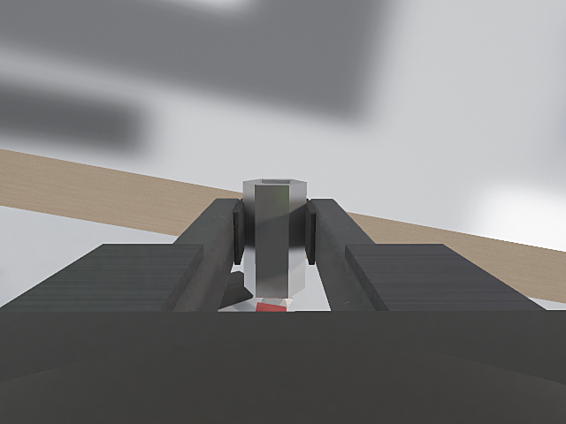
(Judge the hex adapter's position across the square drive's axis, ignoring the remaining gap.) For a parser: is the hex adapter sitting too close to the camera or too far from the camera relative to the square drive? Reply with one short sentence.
It is too far from the camera.
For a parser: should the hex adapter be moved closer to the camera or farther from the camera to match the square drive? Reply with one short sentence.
It should be moved closer to the camera.
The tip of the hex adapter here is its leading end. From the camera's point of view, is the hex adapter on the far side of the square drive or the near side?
The far side
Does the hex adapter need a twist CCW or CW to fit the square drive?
It needs a 5° twist CCW.
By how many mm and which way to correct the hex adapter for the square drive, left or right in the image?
0.7 mm right
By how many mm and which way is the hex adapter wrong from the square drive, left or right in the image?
0.7 mm left
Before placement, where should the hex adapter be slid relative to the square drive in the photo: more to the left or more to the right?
It should be slid more to the right.
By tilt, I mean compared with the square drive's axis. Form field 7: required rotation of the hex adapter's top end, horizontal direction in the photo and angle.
Right, 10°
